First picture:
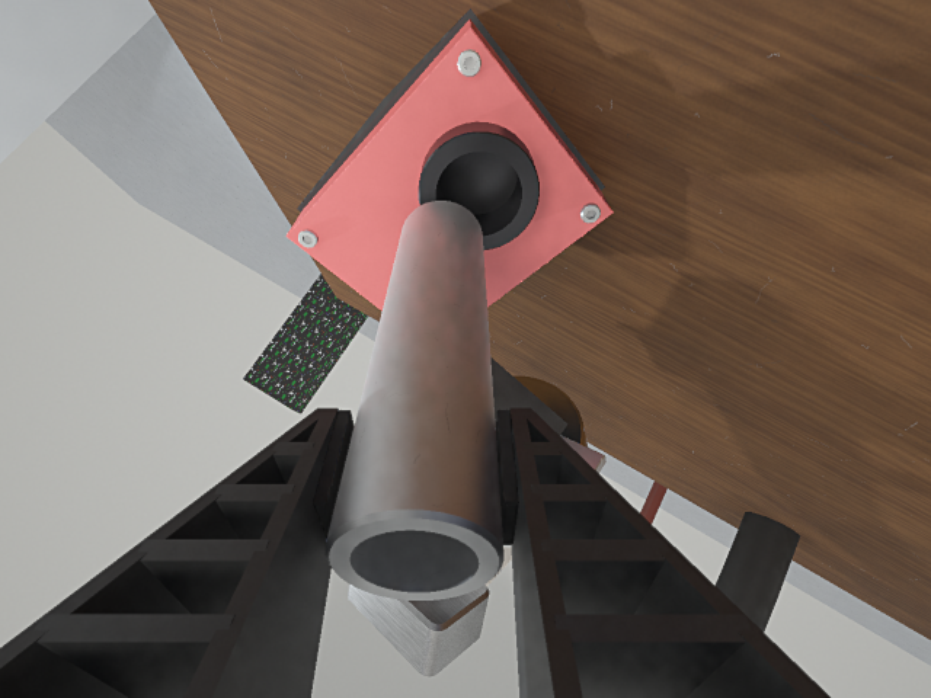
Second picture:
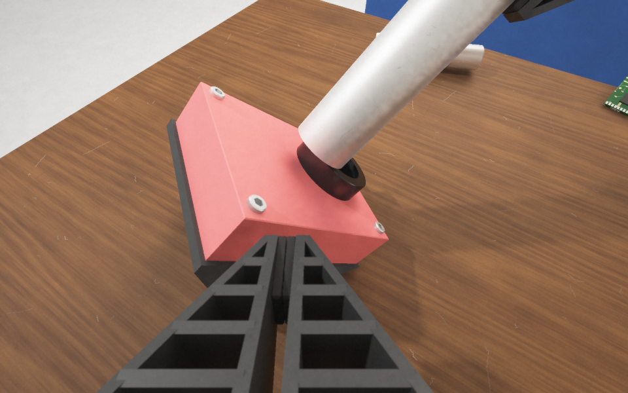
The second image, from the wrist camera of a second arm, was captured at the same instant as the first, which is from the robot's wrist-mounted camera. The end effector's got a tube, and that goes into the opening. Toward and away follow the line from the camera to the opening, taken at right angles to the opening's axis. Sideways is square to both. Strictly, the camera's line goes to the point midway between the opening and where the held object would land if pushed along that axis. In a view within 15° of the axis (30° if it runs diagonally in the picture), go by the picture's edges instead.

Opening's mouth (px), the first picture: (478,196)
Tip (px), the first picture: (442,240)
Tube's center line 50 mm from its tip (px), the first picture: (433,341)
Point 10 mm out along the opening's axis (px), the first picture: (479,210)
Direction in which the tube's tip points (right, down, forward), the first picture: [0.00, -0.63, 0.78]
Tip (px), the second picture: (321,146)
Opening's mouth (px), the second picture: (339,157)
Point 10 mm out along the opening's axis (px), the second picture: (354,143)
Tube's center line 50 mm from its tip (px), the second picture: (414,47)
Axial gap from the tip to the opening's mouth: 2.3 mm
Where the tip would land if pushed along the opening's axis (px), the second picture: (317,150)
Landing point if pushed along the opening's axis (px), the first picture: (442,237)
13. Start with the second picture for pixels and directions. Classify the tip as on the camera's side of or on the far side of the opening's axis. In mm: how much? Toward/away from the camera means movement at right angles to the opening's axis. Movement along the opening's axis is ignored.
Camera's side, 14.1 mm
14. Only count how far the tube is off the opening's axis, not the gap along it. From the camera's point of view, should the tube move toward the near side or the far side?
Toward the far side.
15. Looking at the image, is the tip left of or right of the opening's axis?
Left
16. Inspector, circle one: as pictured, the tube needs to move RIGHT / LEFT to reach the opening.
Right
